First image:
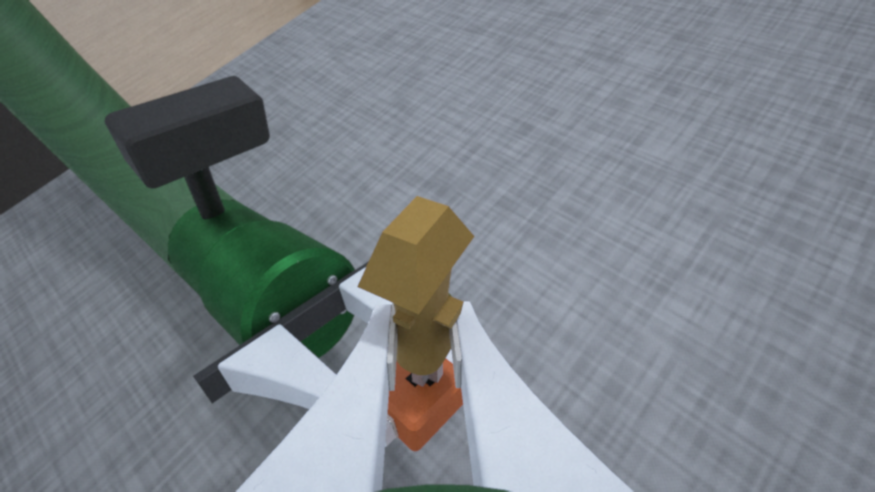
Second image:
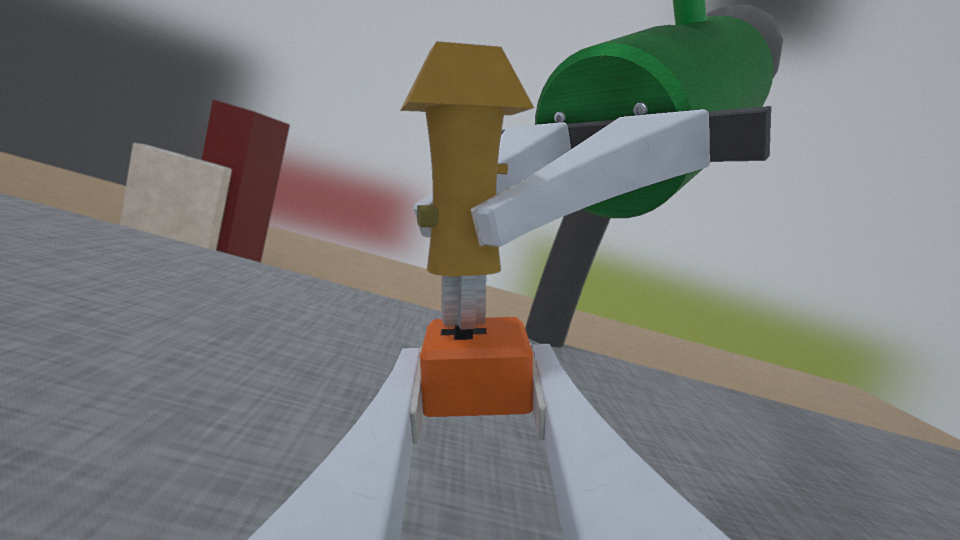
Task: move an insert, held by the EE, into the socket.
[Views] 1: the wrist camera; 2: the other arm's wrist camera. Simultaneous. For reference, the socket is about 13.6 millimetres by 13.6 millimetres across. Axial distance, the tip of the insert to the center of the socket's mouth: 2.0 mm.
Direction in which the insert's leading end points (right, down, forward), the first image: [0.01, 0.72, 0.69]
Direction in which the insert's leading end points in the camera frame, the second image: [-0.01, 0.98, 0.21]

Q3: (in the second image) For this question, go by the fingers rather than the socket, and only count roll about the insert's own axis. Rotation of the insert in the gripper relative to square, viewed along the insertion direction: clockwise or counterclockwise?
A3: Clockwise
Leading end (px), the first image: (426, 371)

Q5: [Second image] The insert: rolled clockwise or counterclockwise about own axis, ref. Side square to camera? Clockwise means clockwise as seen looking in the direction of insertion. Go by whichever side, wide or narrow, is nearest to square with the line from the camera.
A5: Counterclockwise
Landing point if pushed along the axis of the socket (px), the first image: (426, 374)

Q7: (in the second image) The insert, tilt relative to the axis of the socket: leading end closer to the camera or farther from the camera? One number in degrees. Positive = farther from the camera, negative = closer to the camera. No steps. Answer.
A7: -0.4
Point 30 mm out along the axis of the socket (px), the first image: (420, 323)

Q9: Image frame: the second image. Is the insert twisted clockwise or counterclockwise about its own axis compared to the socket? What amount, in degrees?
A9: 14.2° counterclockwise

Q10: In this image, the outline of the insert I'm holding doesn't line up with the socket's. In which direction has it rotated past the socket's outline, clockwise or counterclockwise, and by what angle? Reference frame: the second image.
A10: Counterclockwise, 14.2°.
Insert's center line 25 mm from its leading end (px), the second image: (464, 239)

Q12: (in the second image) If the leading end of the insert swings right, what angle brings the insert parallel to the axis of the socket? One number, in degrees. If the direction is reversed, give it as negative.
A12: 2.1

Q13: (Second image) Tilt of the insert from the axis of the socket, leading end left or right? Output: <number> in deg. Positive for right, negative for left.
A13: -2.1
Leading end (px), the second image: (463, 322)
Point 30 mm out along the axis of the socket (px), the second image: (460, 230)
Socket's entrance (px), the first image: (422, 371)
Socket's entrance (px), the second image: (463, 331)
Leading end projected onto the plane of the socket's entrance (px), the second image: (463, 329)

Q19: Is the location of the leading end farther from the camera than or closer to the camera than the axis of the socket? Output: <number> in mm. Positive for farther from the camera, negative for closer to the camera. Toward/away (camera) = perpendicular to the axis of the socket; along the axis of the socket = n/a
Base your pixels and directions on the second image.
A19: 2.0

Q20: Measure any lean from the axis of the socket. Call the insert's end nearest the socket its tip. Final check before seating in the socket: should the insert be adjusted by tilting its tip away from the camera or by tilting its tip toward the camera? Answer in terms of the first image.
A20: It should be adjusted by tilting its tip 1.8° toward the camera.

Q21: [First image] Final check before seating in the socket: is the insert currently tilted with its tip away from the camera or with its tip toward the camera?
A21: It is tilted with its tip 1.8° away from the camera.
